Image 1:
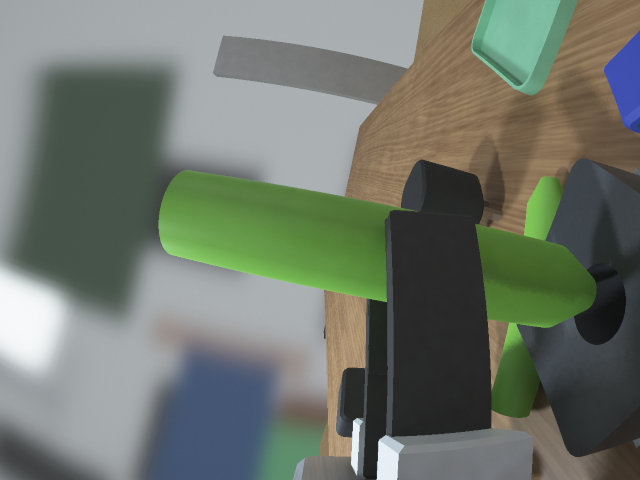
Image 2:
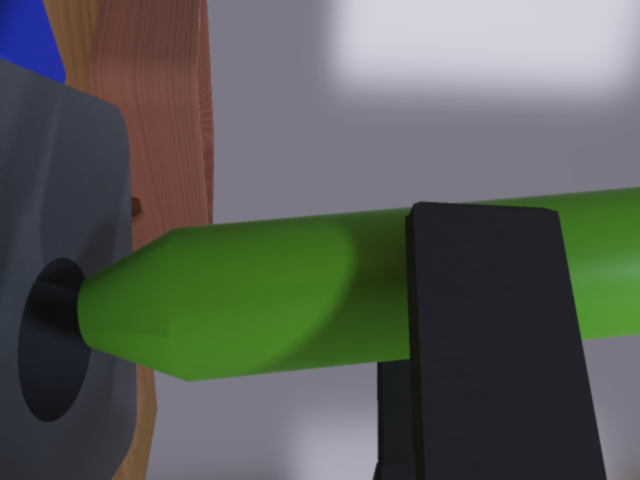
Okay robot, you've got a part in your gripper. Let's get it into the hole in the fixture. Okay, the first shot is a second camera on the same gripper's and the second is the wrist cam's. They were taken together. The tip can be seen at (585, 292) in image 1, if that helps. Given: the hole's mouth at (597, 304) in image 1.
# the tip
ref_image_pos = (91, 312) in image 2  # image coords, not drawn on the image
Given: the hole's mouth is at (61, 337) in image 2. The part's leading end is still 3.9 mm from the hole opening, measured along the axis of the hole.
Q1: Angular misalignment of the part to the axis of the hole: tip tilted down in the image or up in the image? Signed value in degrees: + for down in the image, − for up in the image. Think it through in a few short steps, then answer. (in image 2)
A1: Tip at (91, 312)
50 mm back along its center line: (424, 280)
If it were straight, that would be at (430, 316)
The difference has a component of 36.6 px up in the image
At about 6.69 px/mm, that's 36.6 / 6.69 = 5.5 mm
Its back end leans asin(5.5 / 50) = 6° that way, so its tip points down in the image
Answer: 6
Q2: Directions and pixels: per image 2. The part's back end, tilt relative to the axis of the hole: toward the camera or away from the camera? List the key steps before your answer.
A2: If it were straight, the part would be seen about 68° from end-on
It's seen about 71° from end-on
Its back end leans 71 - 68 = 3° away from the camera, so its tip points toward the camera
Answer: Away
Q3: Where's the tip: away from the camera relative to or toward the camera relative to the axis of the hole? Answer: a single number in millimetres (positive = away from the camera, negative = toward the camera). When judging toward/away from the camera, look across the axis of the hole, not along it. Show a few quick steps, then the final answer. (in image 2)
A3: Image 2: tip at (91, 312), hole at (61, 337)
Image 1: tip at (585, 292), hole at (597, 304)
Let g be the gap along the axis, d the offset away from image 2's camera, and s the offset downward in image 2
s ≈ -3.7 mm
In image 2 it looks 3.7 mm out along the axis: 0.91 g + 0.41 d + 0.01 s = 3.7
In image 1 it looks 4.0 mm out along the axis: 0.7 g - 0.59 d - 0.4 s = 4.0
Solving: g = 3.9 mm, d = 0.4 mm
Answer: 0.4
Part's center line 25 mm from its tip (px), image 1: (517, 279)
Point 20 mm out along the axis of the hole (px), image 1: (547, 303)
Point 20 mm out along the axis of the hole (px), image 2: (199, 339)
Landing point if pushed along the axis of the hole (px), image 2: (64, 312)
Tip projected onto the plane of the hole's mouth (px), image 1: (594, 293)
